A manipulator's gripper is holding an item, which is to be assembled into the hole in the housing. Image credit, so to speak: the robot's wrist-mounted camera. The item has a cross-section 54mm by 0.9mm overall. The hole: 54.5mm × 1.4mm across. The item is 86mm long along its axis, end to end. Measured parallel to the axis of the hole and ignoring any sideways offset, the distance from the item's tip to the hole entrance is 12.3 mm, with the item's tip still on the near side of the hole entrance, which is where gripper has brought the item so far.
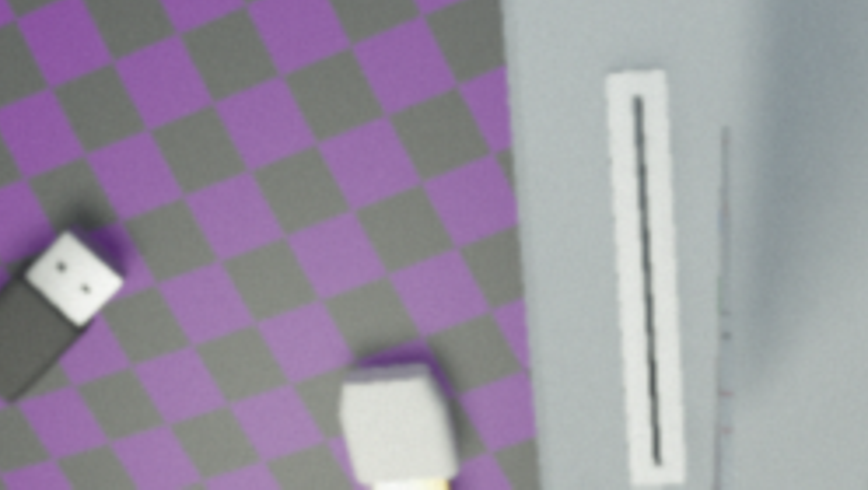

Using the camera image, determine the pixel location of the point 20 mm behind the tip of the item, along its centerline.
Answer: (720, 419)
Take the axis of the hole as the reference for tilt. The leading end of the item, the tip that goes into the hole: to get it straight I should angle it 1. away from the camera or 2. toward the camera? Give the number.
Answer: 1
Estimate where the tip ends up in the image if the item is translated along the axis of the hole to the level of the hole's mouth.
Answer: (712, 285)
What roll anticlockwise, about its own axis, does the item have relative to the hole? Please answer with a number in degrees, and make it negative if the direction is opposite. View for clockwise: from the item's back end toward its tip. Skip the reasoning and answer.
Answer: -3
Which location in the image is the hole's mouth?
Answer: (647, 291)
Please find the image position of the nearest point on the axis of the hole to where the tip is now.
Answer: (651, 335)
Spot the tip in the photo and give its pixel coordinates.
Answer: (720, 328)
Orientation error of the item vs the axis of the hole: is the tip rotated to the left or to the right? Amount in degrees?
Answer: 5° right
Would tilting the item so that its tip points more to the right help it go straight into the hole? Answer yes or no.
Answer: no
